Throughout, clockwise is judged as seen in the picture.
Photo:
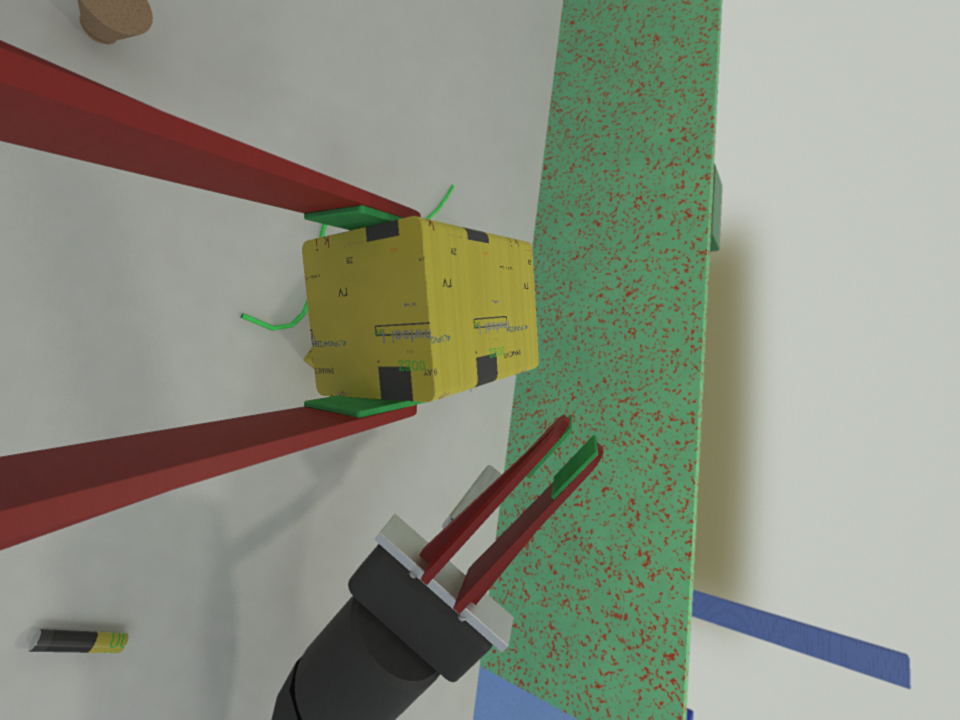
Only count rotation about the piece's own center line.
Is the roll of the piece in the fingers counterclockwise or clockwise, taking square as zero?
counterclockwise

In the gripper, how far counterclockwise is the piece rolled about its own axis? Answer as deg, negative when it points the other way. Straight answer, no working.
5
